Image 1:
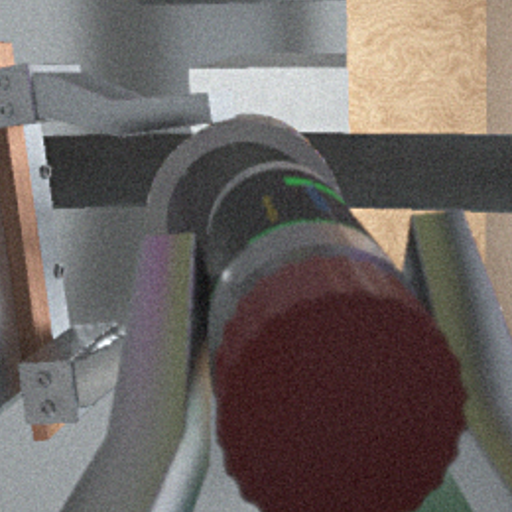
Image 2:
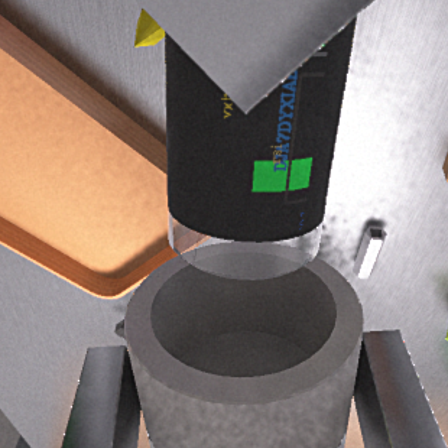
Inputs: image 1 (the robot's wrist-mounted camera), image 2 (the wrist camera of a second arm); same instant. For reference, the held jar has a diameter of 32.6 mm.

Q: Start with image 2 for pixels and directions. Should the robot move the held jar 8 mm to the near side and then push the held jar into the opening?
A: No. Tilt the held jar's back end 5° left and 4° to the near side, pivoting on its leading end. Then make that move, and push it straight in.
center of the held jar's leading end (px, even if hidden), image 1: (276, 227)
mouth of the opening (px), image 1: (245, 220)
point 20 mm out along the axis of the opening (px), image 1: (242, 239)
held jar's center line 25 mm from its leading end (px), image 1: (290, 265)
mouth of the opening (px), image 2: (242, 304)
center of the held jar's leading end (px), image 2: (243, 243)
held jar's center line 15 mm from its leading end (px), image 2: (247, 179)
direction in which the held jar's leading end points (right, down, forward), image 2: [-0.05, 0.88, 0.47]
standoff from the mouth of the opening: 11 mm
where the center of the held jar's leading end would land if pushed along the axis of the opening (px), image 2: (244, 281)
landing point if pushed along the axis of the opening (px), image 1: (275, 217)

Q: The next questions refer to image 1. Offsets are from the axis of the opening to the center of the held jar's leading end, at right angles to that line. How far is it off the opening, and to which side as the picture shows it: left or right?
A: 8 mm to the right

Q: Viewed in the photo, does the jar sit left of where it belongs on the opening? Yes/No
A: No
